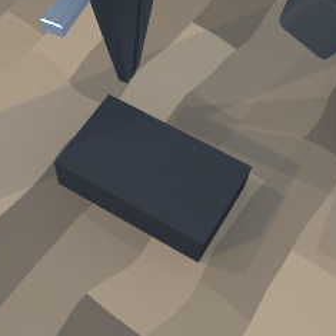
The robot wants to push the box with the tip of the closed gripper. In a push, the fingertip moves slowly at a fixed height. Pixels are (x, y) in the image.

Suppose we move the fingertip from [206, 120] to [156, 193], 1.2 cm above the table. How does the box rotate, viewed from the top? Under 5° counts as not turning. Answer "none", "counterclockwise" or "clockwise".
clockwise
